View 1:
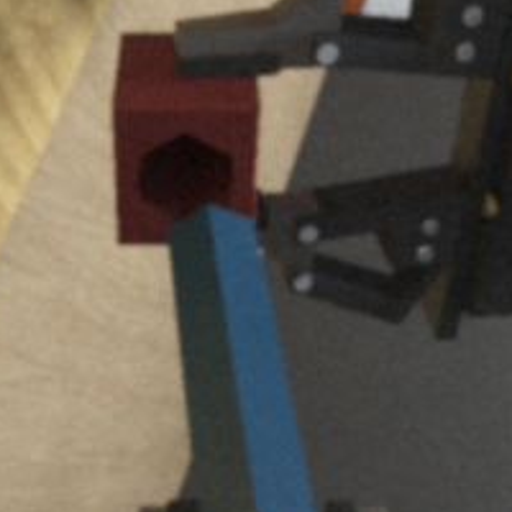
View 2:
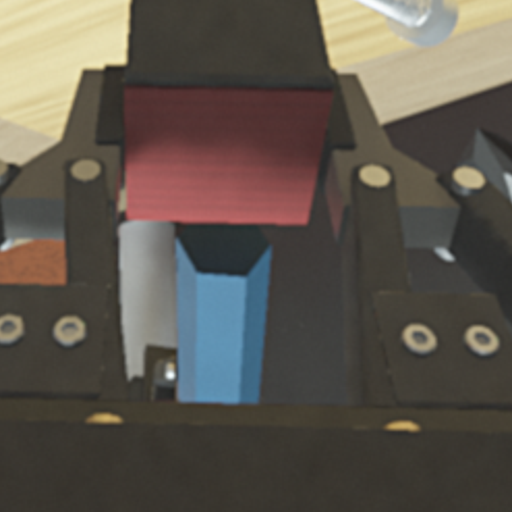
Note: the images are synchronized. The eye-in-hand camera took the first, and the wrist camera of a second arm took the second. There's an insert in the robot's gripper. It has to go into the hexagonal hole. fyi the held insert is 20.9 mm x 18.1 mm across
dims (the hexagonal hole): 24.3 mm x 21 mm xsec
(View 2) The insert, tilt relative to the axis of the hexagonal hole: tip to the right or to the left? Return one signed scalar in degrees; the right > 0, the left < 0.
-2

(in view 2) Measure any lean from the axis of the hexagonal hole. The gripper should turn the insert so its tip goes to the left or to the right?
So the tip goes to the right.

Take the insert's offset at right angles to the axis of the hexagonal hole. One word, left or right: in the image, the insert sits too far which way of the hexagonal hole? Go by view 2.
right

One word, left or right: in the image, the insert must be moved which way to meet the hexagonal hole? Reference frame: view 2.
left

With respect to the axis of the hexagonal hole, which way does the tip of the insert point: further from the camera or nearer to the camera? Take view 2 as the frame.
Further

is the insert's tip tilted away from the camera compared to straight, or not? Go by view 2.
yes

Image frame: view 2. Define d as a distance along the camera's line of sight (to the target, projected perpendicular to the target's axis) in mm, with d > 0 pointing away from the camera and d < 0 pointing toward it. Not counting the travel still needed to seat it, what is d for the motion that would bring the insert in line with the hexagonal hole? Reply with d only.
5.3

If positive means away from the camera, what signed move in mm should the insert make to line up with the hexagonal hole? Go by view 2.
+5.3 mm

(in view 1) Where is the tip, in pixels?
x=211, y=245

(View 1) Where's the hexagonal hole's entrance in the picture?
x=185, y=181

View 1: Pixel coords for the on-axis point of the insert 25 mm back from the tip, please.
x=223, y=322

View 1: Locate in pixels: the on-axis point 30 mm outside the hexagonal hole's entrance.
x=183, y=258

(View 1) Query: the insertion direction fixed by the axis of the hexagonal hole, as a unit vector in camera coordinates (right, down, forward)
[0.02, -0.69, 0.73]

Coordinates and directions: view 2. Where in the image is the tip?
x=223, y=241

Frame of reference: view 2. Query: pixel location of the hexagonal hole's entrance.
x=213, y=159

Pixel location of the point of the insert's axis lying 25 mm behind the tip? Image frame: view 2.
x=221, y=311

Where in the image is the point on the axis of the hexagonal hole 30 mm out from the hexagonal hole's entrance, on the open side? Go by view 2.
x=207, y=244

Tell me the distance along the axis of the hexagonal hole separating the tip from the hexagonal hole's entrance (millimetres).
20.8

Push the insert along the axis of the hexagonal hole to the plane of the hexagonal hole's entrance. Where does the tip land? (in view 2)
x=229, y=181

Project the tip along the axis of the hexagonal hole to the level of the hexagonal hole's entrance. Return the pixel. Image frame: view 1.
x=210, y=193
